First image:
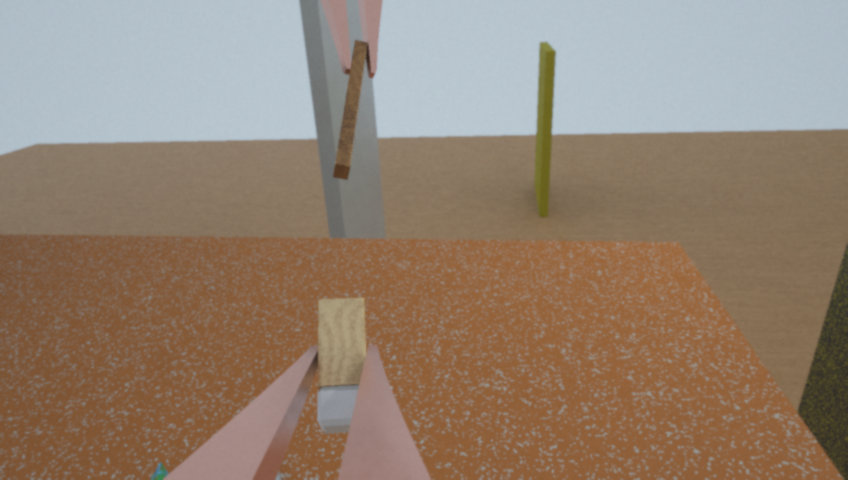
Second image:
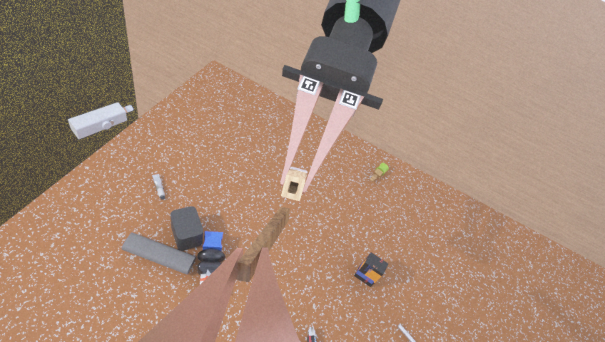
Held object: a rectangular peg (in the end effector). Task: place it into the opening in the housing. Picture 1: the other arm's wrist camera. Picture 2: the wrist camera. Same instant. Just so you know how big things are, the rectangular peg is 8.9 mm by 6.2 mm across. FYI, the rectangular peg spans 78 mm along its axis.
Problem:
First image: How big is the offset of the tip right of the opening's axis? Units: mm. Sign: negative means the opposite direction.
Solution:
0

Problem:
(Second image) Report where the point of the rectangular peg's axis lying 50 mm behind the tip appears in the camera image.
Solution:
[261, 246]

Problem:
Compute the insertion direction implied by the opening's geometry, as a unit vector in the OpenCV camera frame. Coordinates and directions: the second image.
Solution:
[0.06, -0.19, 0.98]

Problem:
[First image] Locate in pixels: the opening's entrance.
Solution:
[342, 307]

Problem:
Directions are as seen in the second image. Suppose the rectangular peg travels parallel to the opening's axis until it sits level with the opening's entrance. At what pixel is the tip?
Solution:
[291, 192]

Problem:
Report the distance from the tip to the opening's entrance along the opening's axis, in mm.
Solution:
60 mm

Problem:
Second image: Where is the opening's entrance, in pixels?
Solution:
[293, 188]

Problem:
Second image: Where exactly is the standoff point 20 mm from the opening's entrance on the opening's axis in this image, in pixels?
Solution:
[291, 194]

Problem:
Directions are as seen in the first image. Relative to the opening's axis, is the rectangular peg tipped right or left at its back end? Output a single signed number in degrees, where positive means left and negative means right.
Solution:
-7

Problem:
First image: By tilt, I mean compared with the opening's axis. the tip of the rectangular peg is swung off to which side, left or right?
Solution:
left

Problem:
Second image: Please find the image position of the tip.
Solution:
[284, 214]

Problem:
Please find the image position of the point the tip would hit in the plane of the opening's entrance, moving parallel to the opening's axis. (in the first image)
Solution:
[343, 311]

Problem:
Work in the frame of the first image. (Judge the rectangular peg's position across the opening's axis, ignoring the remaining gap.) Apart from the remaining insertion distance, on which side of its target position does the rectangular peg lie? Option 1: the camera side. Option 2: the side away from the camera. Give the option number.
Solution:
2

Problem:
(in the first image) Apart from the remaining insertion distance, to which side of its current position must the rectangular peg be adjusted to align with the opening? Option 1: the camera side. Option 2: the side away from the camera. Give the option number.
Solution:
1

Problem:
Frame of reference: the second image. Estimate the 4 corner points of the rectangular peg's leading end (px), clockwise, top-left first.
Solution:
[280, 206], [289, 208], [288, 221], [279, 219]

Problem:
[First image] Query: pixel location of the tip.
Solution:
[341, 172]

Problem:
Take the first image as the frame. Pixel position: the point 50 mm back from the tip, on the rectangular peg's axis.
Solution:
[354, 88]

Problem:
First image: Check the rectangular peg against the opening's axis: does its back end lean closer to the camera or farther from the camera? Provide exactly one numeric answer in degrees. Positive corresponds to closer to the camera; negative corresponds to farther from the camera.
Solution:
-5

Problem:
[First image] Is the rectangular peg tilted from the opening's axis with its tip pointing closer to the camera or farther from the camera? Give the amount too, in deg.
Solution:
Closer, 5°

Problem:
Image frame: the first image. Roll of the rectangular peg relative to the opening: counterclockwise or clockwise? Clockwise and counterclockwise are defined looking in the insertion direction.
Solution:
Counterclockwise

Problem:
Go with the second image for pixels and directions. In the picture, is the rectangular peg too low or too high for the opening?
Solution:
It's too low in the picture.

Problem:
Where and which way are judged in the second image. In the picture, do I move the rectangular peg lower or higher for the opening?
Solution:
Move it higher in the picture.
